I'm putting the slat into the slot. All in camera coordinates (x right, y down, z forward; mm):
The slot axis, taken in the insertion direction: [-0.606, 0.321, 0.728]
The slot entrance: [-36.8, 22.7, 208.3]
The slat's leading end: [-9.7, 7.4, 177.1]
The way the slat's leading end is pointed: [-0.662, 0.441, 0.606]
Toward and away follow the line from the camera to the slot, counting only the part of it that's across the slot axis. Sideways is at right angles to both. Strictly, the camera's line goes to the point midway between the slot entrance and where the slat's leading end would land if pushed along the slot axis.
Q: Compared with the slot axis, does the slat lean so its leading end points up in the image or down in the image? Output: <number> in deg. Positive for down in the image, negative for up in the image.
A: 5
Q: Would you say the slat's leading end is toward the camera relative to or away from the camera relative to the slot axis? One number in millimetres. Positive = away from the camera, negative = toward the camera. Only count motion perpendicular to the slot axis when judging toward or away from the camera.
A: 1.3
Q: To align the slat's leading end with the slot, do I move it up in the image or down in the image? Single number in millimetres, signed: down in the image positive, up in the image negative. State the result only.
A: 0.9
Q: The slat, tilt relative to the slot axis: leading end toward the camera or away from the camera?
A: toward
